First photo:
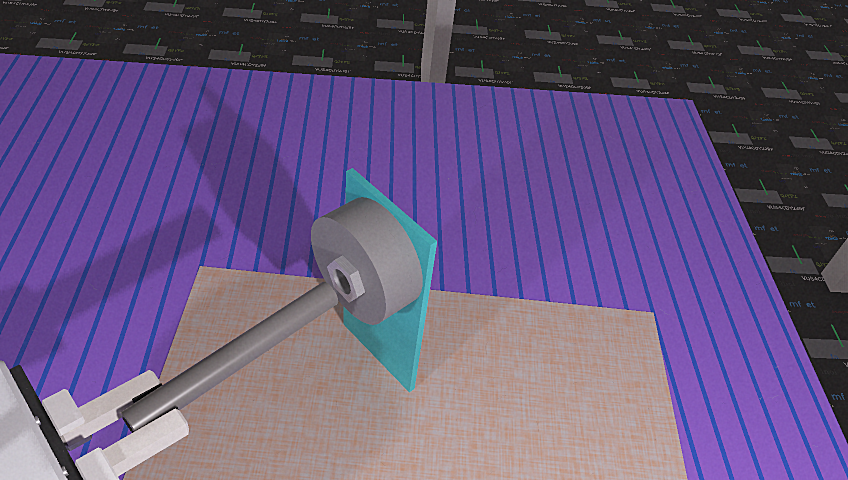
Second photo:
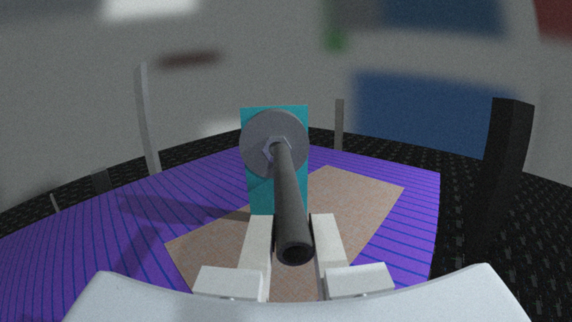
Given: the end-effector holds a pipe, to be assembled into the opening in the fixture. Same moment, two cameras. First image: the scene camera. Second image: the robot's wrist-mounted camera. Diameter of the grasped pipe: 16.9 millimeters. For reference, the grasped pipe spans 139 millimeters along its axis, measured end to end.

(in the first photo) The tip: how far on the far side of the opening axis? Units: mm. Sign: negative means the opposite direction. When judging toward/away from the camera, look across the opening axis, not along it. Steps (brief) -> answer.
The first photo: tip at x=329, y=293, opening at x=341, y=281
The second photo: tip at x=281, y=151, opening at x=276, y=150
Let g be the gap along the axis, d the offset away from the first photo's camera, and s the offset downward in the first photo
s ≈ 2.4 mm
In the first photo it looks 10.3 mm out along the axis: 0.92 g + 0.39 d = 10.3
In the second photo it looks 0.7 mm out along the axis: 0.31 g + 0.85 d + 0.43 s = 0.7
Solving: g = 13.4 mm, d = -5.3 mm
Final answer: -5.3
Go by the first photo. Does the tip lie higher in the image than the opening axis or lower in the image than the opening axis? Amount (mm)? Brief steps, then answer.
Tip at x=329, y=293, opening at x=341, y=281
Gap along the axis ≈ 13.4 mm
Pushed straight in, it lands at x=346, y=283
Its miss has a component of 3.7 px toward the bottom of the picture
Scale that way ≈ 1.54 px/mm
Offset = 3.7 / 1.54 = 2.4 mm
Final answer: 2.4 mm lower
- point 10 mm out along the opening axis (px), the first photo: x=329, y=289
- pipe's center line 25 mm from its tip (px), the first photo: x=298, y=313
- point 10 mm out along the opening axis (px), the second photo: x=276, y=152
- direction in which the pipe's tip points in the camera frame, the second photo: [-0.07, -0.36, 0.93]
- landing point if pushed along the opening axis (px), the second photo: x=281, y=147
